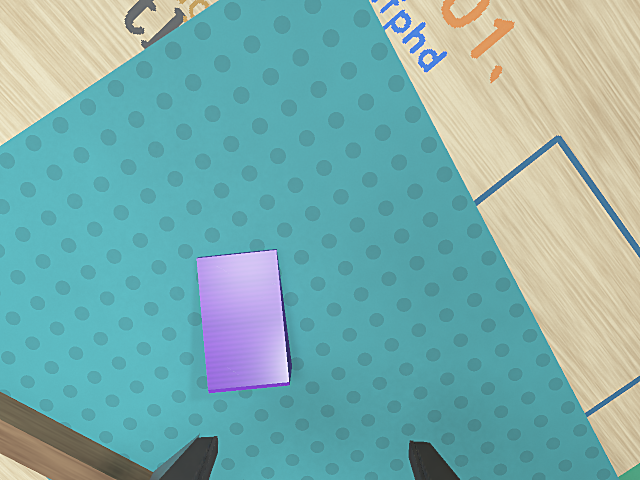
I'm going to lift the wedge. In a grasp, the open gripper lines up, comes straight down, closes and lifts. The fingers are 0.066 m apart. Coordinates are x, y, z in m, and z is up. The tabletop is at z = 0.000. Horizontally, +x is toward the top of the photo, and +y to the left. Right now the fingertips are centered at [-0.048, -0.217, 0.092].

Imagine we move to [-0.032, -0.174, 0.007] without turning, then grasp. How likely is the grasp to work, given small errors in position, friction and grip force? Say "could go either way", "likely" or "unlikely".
could go either way
